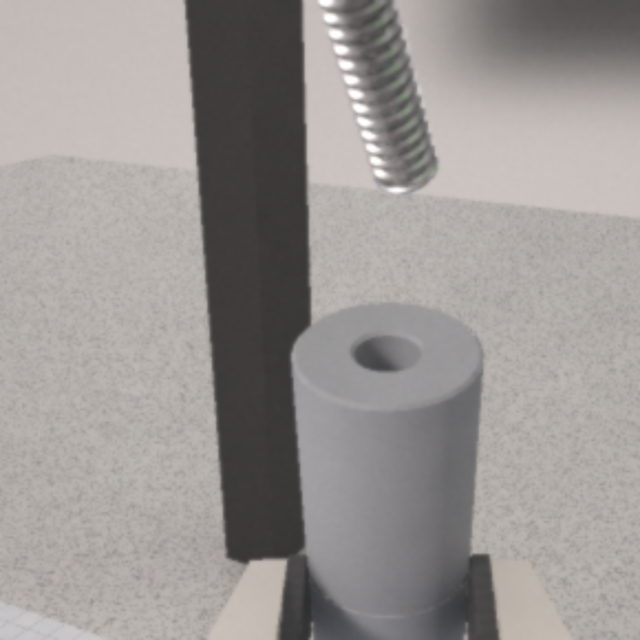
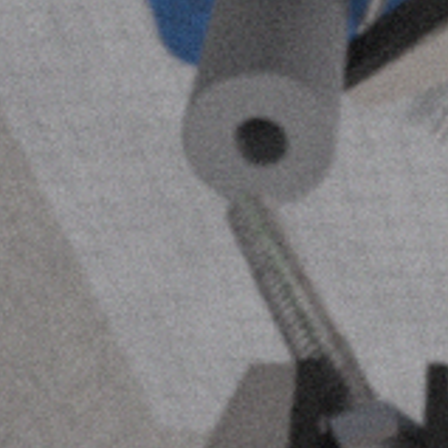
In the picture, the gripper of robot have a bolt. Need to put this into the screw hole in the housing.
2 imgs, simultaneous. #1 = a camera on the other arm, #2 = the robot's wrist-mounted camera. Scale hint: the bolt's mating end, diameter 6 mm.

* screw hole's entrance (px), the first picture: (387,350)
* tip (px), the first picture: (406,172)
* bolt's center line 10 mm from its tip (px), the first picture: (378,73)
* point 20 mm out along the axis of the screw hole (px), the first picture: (386,158)
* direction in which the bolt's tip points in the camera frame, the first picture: [0.25, 0.49, 0.83]
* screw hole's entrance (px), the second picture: (259,143)
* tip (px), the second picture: (250,210)
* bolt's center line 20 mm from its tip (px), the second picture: (302,315)
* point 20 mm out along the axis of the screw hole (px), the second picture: (243,233)
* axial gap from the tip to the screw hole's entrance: 19.9 mm
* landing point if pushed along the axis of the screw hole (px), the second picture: (265,121)
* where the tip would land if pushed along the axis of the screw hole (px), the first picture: (405,365)

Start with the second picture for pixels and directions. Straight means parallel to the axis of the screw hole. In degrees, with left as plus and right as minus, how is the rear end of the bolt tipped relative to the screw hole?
-20°

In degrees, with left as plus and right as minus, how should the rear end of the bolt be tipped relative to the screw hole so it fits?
+20°

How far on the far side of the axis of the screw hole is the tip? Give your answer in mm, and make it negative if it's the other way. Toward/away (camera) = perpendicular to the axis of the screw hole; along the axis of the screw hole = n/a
-3.2

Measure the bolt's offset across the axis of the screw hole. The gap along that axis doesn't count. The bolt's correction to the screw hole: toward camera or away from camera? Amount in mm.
Away from camera, 3.2 mm.
